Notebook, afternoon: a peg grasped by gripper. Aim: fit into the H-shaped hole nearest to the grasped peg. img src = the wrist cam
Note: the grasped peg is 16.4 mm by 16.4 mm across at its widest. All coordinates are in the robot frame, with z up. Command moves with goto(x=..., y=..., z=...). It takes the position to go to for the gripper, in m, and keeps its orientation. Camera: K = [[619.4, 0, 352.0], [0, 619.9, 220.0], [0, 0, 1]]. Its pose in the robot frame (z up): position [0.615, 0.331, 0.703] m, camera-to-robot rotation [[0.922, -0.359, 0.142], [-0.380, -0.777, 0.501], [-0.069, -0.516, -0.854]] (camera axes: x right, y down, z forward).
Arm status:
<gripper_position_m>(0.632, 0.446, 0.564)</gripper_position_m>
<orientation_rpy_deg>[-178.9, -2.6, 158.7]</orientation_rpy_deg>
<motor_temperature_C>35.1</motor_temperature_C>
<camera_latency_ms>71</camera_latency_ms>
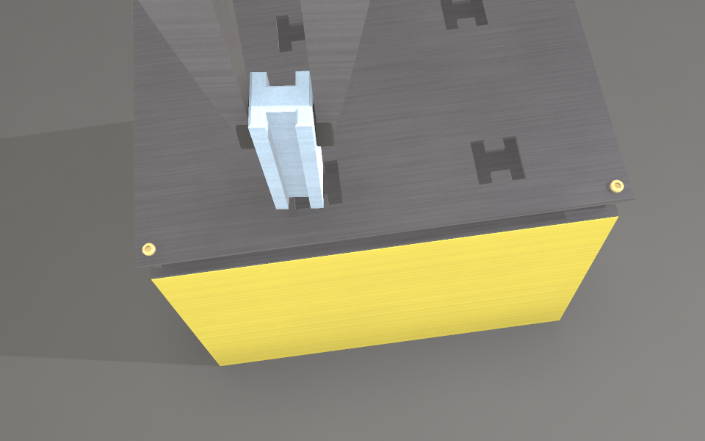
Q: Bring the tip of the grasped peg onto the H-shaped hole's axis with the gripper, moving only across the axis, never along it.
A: goto(x=0.638, y=0.447, z=0.565)
